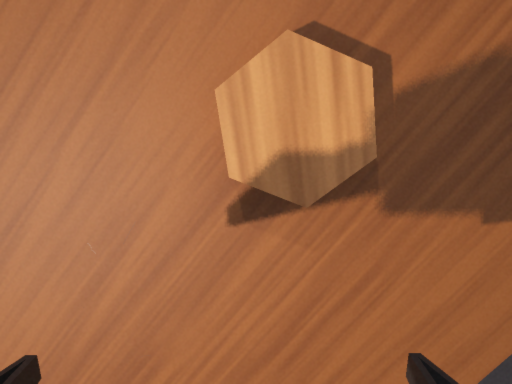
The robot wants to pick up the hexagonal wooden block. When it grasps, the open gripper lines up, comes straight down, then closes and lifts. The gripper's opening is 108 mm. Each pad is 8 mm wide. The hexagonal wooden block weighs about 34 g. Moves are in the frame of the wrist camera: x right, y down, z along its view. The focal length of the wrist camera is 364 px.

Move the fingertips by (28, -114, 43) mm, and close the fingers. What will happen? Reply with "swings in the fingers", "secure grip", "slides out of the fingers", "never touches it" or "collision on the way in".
slides out of the fingers

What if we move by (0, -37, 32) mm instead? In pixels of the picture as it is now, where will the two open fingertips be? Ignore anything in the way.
(89, 230) and (372, 228)

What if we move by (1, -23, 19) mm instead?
(76, 273) and (388, 272)

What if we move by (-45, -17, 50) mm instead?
(4, 270) and (255, 269)
